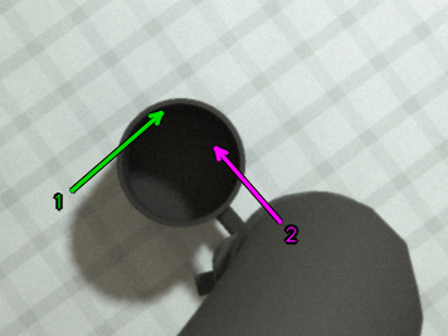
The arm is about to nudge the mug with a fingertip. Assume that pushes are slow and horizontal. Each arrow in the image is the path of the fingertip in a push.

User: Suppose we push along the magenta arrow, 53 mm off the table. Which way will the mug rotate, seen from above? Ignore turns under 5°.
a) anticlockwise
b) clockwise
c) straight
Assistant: a
